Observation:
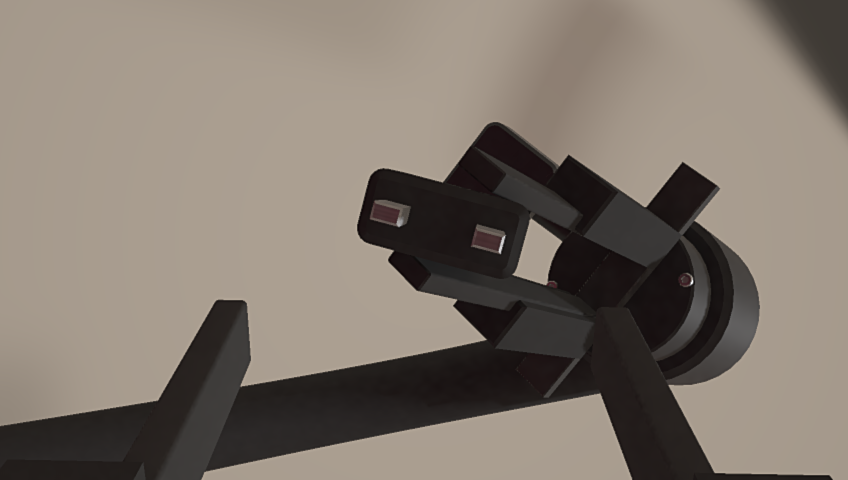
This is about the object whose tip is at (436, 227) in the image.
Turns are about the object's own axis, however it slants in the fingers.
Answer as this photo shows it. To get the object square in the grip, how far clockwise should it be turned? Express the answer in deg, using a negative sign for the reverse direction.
22
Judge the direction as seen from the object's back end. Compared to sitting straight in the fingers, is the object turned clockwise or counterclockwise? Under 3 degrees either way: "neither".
Clockwise
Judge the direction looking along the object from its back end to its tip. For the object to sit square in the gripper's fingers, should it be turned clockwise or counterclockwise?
Counterclockwise
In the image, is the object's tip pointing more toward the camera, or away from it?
Toward
